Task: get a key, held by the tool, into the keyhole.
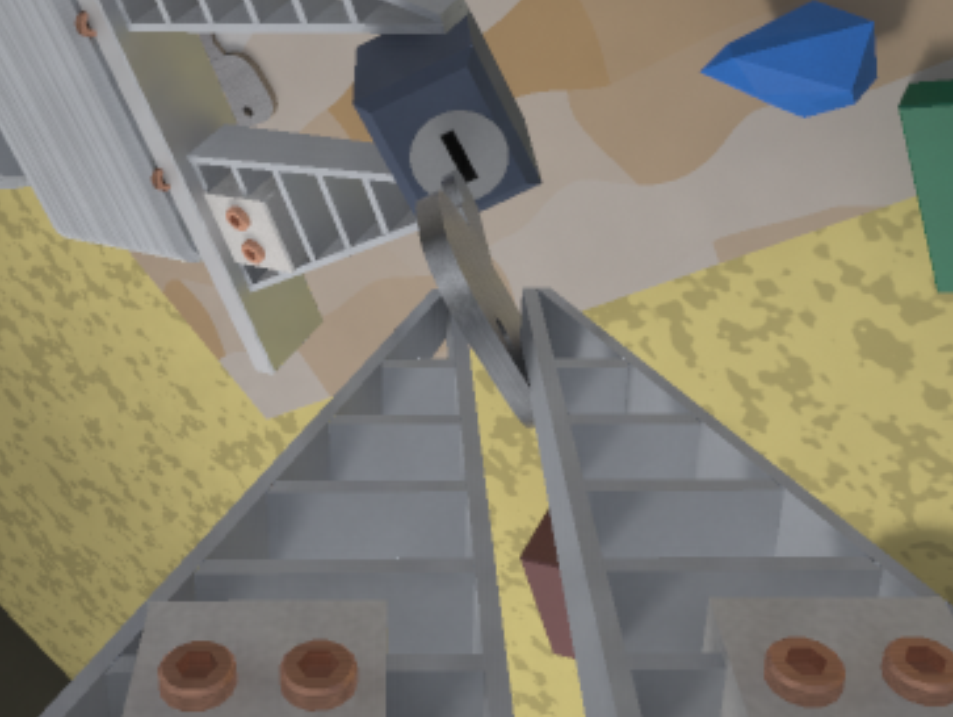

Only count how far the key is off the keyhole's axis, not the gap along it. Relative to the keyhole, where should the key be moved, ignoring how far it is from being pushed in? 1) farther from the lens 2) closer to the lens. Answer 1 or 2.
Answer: 2

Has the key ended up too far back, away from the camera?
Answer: Yes

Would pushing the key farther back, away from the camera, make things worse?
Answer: Yes

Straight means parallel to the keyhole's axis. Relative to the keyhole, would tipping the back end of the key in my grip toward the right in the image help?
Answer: No

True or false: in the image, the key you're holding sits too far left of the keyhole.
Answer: True

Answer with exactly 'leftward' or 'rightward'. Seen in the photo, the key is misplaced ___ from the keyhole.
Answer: leftward

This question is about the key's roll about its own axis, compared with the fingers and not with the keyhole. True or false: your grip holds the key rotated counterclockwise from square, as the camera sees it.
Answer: True
